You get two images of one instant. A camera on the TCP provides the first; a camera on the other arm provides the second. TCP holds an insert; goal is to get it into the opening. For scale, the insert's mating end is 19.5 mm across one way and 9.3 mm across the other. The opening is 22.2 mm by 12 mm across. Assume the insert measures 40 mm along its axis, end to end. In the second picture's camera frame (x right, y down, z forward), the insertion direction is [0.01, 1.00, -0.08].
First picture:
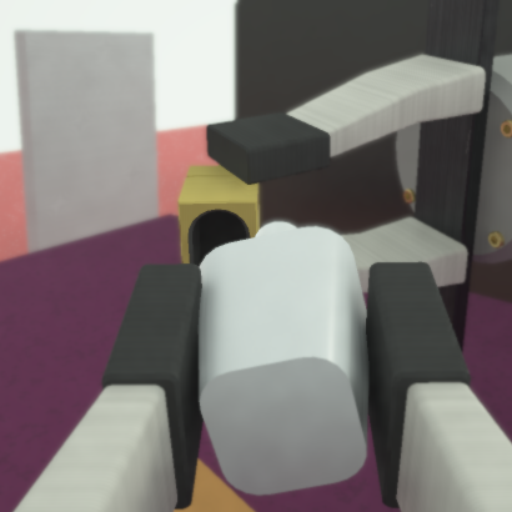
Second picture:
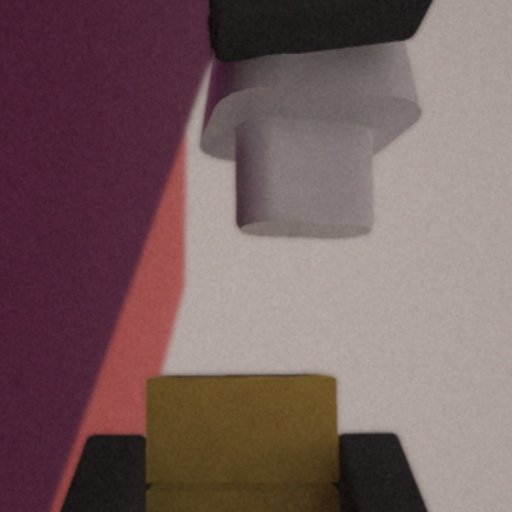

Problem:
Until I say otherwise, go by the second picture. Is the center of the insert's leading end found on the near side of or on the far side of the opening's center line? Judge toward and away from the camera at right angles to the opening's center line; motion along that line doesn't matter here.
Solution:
Near side
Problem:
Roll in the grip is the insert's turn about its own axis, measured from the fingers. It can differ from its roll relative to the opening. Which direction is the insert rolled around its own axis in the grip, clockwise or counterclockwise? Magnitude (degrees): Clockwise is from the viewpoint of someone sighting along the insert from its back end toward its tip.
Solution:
Counterclockwise, 13°
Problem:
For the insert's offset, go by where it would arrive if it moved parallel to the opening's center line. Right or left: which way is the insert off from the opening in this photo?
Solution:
It's off to the right.
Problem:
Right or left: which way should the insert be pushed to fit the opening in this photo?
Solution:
It should be pushed to the left.
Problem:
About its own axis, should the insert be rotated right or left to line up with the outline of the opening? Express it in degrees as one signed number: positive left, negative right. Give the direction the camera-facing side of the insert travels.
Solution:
13
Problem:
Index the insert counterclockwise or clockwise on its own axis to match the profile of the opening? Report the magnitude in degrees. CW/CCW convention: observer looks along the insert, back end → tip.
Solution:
Clockwise, 13°
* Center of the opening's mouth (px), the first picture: (220, 258)
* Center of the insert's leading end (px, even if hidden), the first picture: (285, 265)
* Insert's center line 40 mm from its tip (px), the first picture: (284, 426)
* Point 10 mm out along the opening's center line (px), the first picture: (216, 281)
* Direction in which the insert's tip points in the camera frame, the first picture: [0.01, -0.33, 0.95]
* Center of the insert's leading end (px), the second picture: (305, 231)
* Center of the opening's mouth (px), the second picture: (240, 375)
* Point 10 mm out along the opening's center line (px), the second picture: (240, 311)
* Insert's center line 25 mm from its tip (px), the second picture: (301, 57)
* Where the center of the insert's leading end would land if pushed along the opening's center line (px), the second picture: (308, 377)
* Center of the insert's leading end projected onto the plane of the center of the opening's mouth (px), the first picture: (283, 219)
